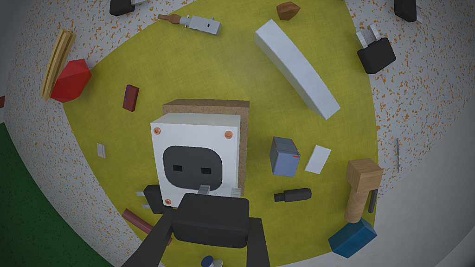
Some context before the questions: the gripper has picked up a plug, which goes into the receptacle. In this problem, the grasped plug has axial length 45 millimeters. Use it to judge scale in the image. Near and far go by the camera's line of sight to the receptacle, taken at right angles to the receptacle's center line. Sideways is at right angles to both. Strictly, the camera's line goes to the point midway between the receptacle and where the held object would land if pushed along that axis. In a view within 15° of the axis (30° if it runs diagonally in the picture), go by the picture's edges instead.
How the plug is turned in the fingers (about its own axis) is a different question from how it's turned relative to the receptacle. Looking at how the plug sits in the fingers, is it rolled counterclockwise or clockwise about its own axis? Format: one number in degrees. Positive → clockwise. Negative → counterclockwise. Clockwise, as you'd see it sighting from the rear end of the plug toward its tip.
0
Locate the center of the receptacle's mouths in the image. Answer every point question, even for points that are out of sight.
(191,169)
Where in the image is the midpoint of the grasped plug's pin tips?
(220,188)
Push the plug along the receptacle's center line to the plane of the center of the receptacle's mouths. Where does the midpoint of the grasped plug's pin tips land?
(222,183)
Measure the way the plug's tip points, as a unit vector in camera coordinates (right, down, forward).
[0.07, -0.34, 0.94]
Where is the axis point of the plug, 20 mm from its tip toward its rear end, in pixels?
(216,206)
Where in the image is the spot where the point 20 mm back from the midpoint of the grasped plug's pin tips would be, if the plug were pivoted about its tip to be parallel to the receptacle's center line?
(216,206)
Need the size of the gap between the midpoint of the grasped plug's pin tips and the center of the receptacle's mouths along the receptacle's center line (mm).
6.1
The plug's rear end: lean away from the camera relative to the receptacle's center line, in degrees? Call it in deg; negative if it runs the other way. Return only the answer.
0
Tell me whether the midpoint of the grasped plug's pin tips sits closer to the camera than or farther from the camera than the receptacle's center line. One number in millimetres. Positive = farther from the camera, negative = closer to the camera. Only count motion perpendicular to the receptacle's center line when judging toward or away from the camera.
1.1
